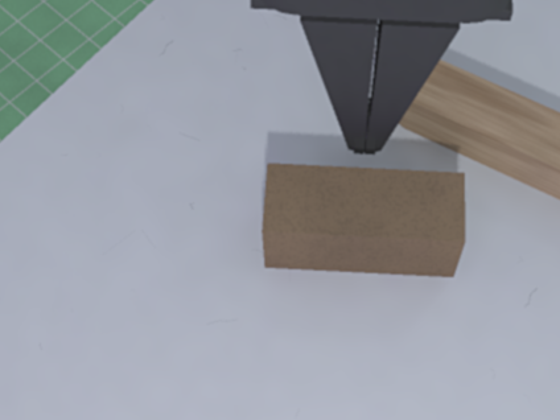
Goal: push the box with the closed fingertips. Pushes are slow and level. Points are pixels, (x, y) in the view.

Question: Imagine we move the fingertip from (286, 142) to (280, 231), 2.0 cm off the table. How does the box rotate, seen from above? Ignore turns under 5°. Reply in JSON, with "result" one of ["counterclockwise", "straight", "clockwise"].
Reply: {"result": "counterclockwise"}
